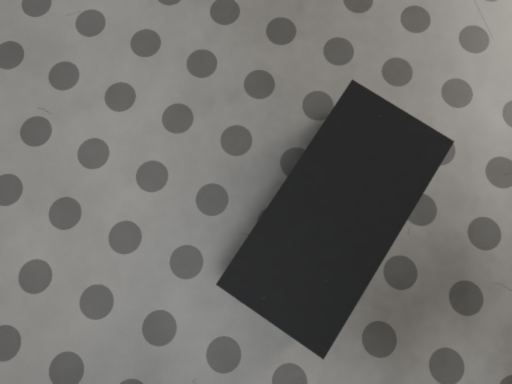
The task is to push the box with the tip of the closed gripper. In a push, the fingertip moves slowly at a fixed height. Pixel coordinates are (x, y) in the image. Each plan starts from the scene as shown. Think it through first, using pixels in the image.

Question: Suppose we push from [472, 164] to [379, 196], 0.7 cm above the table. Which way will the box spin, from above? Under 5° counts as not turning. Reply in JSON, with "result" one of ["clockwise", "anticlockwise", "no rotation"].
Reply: Center of mass: [328, 214]
Looking along the push, its line passes 0.1 cm right of the center of mass.
The fingertip meets that side 52° from head-on, so it slides along it, and the force ends up right of the center of mass.
That turns it counterclockwise.
Answer: {"result": "anticlockwise"}

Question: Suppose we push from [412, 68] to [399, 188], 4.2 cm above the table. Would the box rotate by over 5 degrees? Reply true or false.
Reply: Center of mass: [328, 214]
Looking along the push, its line passes 3.0 cm left of the center of mass.
Pushing on the left turns it clockwise.
Answer: true

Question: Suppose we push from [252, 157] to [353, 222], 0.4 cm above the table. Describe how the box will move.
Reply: Center of mass: [328, 214]
Looking along the push, its line passes 0.8 cm left of the center of mass.
Pushing on the left turns it clockwise.
Answer: It slides, and turns clockwise by about 20° (seen from above).

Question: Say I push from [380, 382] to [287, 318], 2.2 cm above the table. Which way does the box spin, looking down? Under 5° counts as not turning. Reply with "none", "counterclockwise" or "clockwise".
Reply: Center of mass: [328, 214]
Looking along the push, its line passes 6.0 cm left of the center of mass.
Pushing on the left turns it clockwise.
Answer: clockwise

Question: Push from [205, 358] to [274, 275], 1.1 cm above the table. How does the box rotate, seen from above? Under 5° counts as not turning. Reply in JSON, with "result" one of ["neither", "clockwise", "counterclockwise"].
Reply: Center of mass: [328, 214]
The line of the push goes through the center of mass.
That leaves almost no lever to turn it.
Answer: {"result": "neither"}

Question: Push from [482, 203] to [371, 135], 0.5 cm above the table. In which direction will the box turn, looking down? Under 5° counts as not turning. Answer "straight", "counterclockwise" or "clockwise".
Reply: Center of mass: [328, 214]
Looking along the push, its line passes 6.2 cm right of the center of mass.
Pushing on the right turns it counterclockwise.
Answer: counterclockwise

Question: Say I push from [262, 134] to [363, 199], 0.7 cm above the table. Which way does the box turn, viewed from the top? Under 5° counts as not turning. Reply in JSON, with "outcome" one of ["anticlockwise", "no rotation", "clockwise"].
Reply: Center of mass: [328, 214]
Looking along the push, its line passes 2.3 cm left of the center of mass.
Pushing on the left turns it clockwise.
Answer: {"outcome": "clockwise"}

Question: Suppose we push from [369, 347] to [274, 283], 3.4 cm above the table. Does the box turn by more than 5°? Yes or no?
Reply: Center of mass: [328, 214]
Looking along the push, its line passes 4.7 cm left of the center of mass.
Pushing on the left turns it clockwise.
Answer: Yes
